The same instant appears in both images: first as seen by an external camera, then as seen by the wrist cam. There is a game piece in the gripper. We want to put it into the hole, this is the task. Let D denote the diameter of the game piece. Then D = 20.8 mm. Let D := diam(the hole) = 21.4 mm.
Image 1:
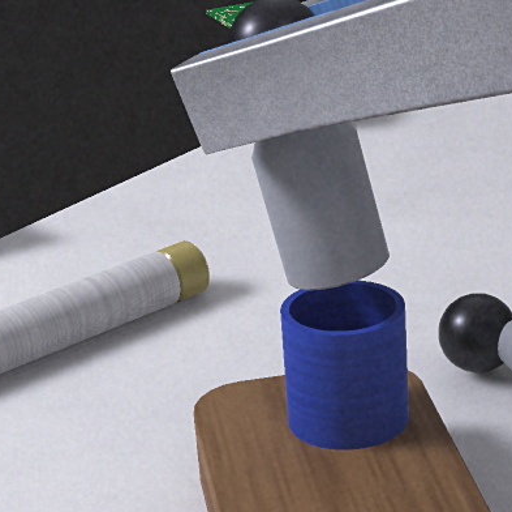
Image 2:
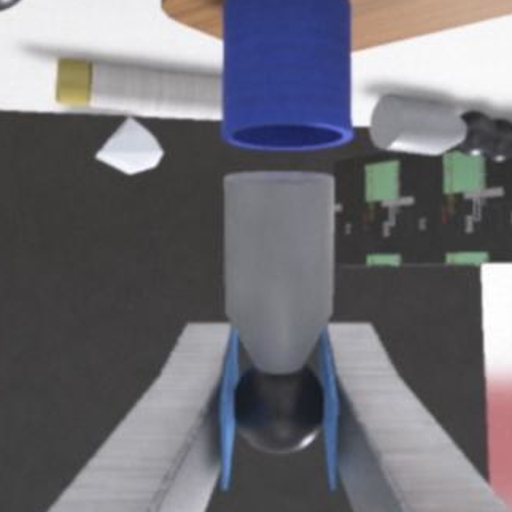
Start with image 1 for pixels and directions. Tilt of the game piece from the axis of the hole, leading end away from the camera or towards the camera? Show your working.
If it were straight, the game piece would be seen about 65° from end-on
It's seen about 72° from end-on
Its tail end leans 72 - 65 = 7° away from the camera, so its leading end points towards the camera
Answer: Towards

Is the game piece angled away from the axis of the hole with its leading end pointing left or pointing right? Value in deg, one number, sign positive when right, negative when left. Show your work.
Leading end at (339, 269)
50 mm back along its center line: (270, 23)
If it were straight, that would be at (325, 21)
The difference has a component of 55.7 px left
At about 5.41 px/mm, that's 55.7 / 5.41 = 10.3 mm
Its tail end leans asin(10.3 / 50) = 12° that way, so its leading end points right
Answer: 12

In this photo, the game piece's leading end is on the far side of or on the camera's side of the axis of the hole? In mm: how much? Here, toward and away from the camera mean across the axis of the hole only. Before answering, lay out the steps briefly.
Image 1: leading end at (339, 269), hole at (342, 306)
Image 2: leading end at (279, 175), hole at (287, 137)
Let g be the gap along the axis, d the offset away from image 1's camera, and s the offset to the right in image 1
s ≈ -0.4 mm
In image 1 it looks 7.3 mm out along the axis: 0.9 g + 0.44 d = 7.3
In image 2 it looks -1.5 mm across the axis (right is positive): -0.89 d - 0.45 s = -1.5
Solving: g = 7.2 mm, d = 1.9 mm
Answer: Far side, 1.9 mm

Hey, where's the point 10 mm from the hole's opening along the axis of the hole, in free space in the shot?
(340, 260)

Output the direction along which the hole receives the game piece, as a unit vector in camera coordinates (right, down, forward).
[0.03, 0.90, 0.44]

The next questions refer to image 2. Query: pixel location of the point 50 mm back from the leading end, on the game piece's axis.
(278, 425)

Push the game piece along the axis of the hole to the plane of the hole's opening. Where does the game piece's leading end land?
(279, 138)

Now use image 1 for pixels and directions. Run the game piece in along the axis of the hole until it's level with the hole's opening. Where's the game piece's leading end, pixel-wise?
(340, 302)
